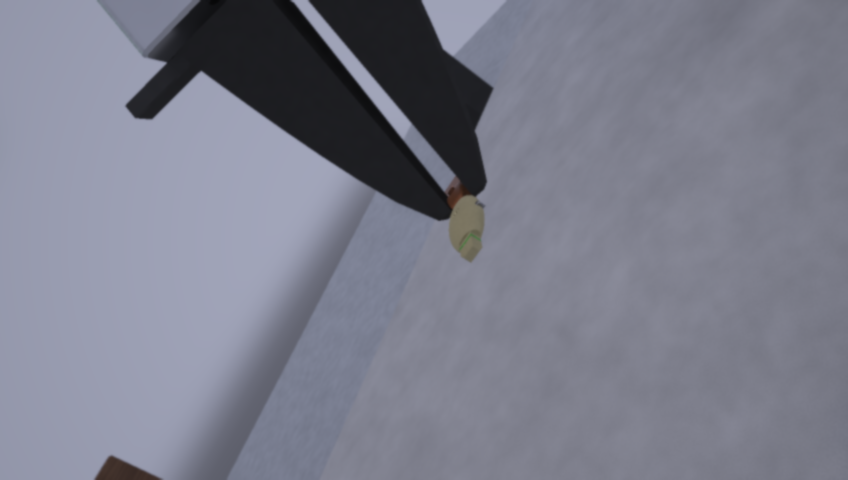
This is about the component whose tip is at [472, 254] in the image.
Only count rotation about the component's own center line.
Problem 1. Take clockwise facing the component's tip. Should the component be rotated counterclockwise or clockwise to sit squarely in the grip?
clockwise

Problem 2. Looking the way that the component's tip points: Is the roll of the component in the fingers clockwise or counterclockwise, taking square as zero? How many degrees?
clockwise, 16°

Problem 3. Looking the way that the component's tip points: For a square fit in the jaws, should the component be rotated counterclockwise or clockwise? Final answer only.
counterclockwise
